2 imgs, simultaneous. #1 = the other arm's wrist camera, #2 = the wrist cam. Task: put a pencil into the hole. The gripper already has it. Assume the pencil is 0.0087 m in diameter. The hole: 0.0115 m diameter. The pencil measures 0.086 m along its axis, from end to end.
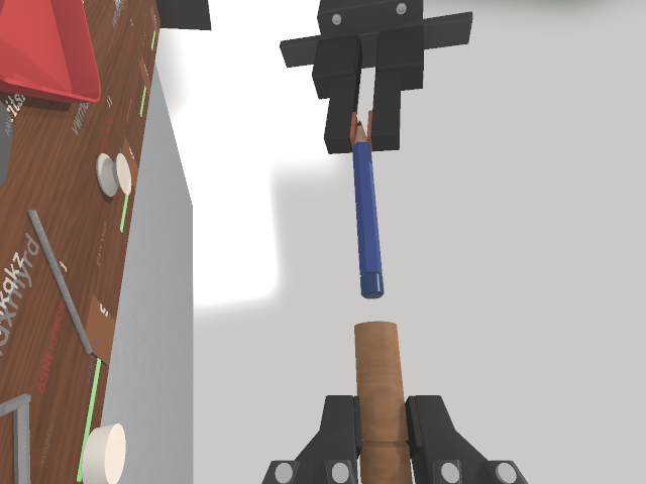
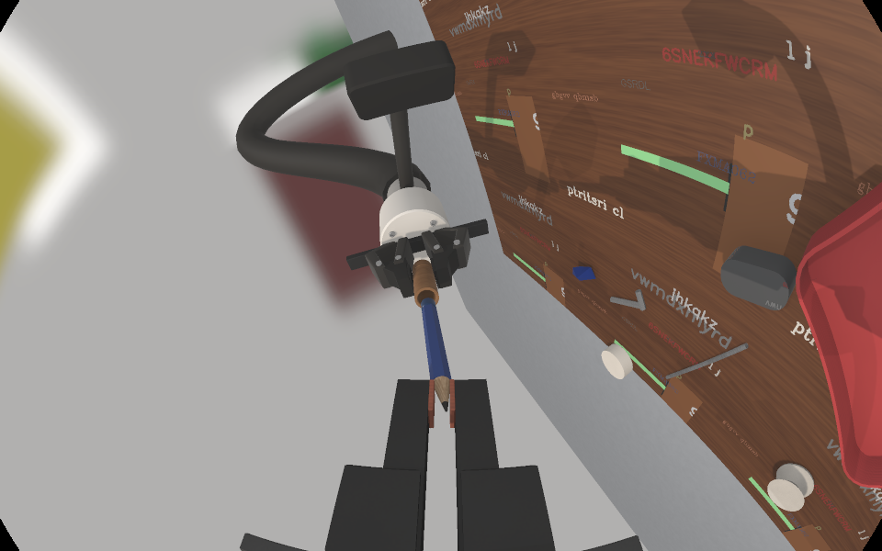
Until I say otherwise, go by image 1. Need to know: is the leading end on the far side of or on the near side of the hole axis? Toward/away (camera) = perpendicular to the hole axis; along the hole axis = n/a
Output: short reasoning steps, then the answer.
Image 1: leading end at (372, 296), hole at (375, 326)
Image 2: leading end at (428, 303), hole at (426, 298)
Let g be the gap along the axis, d the offset away from image 1's camera, and s the offset to the right in image 1
s ≈ -0.2 mm
In image 1 it looks 10.6 mm out along the axis: 0.98 g - 0.21 d = 10.6
In image 2 it looks 3.1 mm out along the axis: 0.49 g + 0.87 d - 0.02 s = 3.1
Solving: g = 10.3 mm, d = -2.3 mm
=> Near side

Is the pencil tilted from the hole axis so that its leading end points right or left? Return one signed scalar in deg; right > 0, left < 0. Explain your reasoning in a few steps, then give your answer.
Leading end at (372, 296)
50 mm back along its center line: (364, 184)
If it were straight, that would be at (365, 187)
The difference has a component of 0.5 px left
At about 2.3 px/mm, that's 0.5 / 2.3 = 0.2 mm
Its rear end leans asin(0.2 / 50) = 0° that way
=> 0
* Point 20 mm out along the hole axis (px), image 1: (371, 274)
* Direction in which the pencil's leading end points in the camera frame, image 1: [0.01, 0.91, -0.41]
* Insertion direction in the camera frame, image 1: [0.00, 0.89, -0.45]
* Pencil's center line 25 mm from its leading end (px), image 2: (431, 325)
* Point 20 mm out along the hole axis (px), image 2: (429, 315)
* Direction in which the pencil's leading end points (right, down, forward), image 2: [-0.11, -0.37, 0.92]
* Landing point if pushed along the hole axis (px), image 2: (426, 295)
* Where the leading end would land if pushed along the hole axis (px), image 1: (374, 324)

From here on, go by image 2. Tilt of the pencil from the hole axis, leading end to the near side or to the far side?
Far side
